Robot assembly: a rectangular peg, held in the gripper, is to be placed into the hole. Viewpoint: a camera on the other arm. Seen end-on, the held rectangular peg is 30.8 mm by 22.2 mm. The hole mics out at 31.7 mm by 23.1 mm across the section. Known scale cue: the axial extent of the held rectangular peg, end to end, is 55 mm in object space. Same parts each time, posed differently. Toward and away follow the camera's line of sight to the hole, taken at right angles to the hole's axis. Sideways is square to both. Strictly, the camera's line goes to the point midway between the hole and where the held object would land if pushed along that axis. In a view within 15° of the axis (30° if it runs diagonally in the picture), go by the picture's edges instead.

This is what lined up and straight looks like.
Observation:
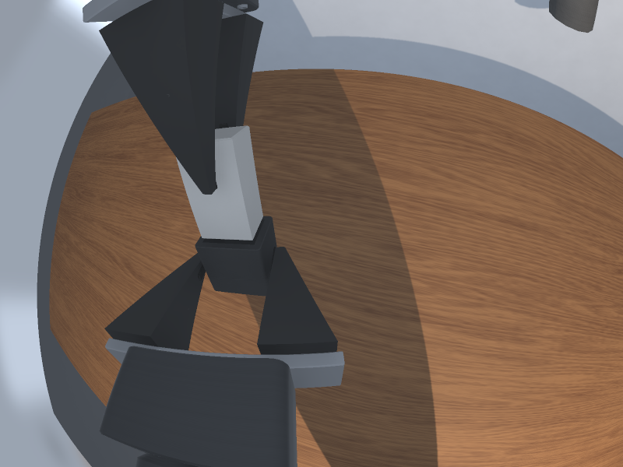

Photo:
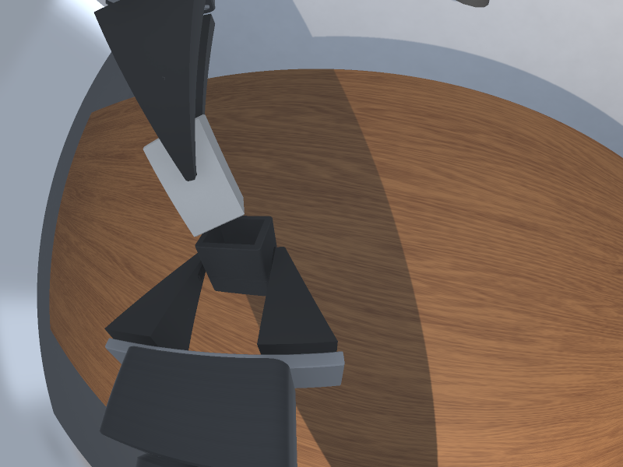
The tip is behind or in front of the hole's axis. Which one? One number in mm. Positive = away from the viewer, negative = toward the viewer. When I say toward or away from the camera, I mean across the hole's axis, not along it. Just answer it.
3.5
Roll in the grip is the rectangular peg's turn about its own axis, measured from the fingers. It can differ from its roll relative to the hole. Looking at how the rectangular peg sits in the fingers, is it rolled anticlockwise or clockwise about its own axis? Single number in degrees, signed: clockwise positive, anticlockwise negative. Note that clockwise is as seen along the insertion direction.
-1
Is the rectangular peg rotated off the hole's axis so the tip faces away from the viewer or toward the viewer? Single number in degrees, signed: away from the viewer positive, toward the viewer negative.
-7
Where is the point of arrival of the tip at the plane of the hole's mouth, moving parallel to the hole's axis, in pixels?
(223, 230)

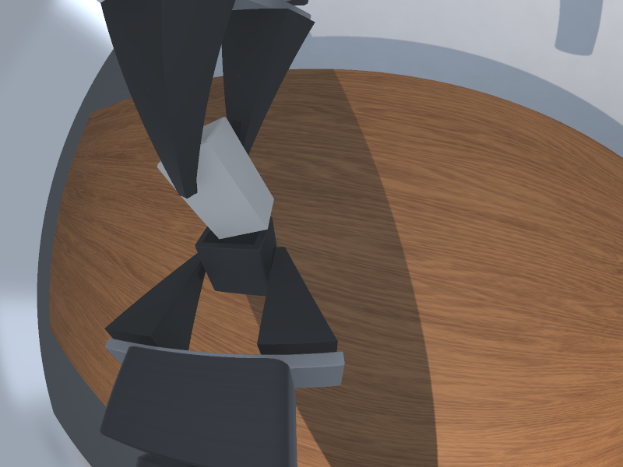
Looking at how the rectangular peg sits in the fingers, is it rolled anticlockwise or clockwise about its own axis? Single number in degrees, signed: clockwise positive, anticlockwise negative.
-15
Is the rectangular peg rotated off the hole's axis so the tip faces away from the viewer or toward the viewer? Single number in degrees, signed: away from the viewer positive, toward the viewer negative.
5
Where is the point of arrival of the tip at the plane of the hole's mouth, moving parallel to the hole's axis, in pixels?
(249, 229)

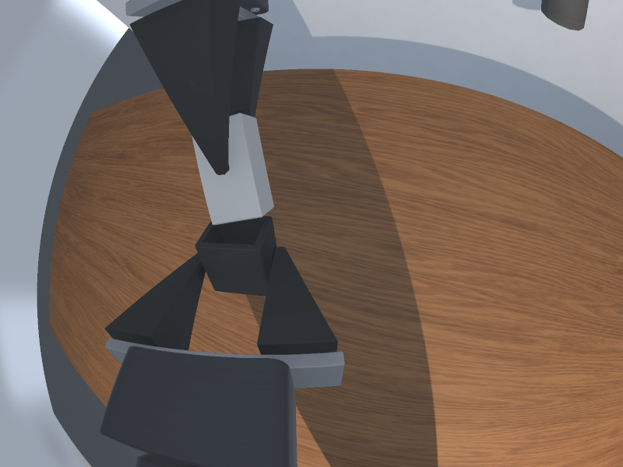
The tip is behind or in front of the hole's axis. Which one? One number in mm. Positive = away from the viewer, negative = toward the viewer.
2.4
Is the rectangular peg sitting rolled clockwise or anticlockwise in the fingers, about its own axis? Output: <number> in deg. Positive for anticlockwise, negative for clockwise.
2
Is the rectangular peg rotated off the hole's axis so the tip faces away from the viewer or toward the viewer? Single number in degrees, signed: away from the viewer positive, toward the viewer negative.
-22
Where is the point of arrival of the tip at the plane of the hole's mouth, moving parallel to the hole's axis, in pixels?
(246, 224)

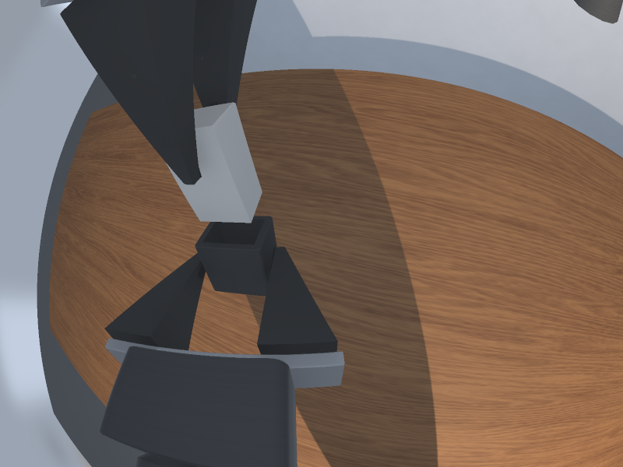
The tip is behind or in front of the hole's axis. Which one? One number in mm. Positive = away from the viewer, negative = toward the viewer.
0.7
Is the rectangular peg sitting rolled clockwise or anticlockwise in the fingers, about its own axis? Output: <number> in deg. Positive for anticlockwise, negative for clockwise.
0
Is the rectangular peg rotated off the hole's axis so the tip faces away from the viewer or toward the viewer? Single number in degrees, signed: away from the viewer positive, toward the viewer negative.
12
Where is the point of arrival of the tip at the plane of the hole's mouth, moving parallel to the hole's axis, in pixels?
(237, 229)

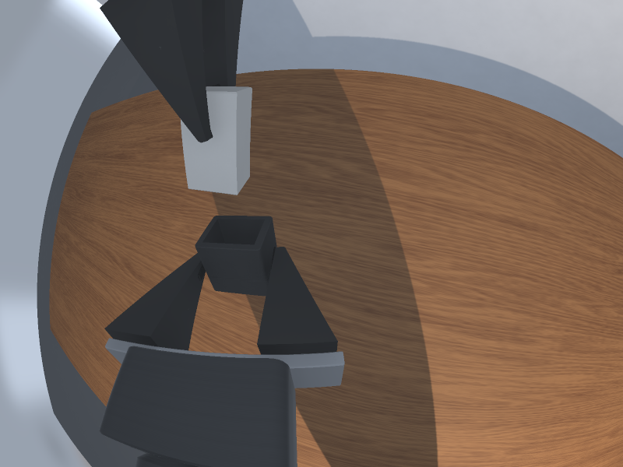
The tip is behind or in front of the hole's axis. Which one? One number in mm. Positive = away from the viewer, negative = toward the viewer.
17.9
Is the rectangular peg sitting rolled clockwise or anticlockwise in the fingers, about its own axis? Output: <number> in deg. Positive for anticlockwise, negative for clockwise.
0
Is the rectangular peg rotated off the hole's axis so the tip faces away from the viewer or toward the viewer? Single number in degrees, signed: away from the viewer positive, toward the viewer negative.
5
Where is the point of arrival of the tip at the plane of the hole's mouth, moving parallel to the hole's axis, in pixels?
(227, 215)

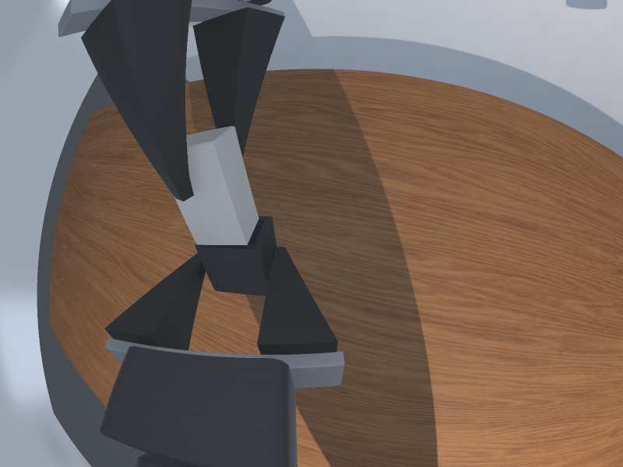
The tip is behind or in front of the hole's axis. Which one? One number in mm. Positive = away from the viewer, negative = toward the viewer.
-4.7
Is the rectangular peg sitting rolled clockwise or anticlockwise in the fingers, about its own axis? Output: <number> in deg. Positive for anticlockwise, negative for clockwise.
20
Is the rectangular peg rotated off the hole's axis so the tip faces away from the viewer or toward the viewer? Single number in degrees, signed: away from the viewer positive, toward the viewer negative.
0
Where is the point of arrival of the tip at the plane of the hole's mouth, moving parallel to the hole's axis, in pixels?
(229, 236)

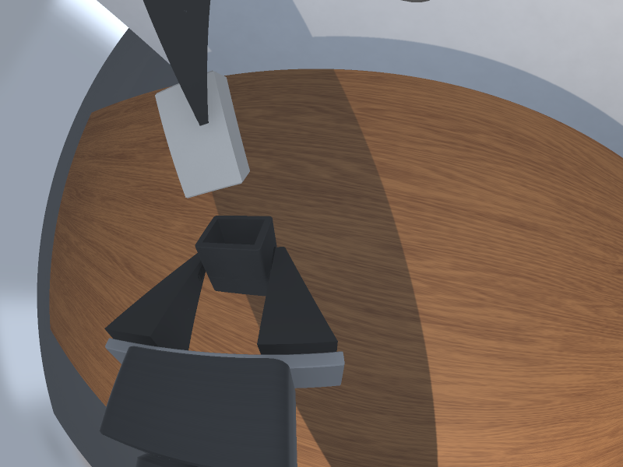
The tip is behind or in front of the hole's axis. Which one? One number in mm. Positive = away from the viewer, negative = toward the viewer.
1.5
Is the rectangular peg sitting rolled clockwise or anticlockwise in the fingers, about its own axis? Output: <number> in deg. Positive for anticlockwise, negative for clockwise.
-20
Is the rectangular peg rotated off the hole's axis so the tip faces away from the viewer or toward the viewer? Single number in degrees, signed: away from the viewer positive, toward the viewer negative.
-12
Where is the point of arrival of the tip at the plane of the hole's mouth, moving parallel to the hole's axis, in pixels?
(231, 229)
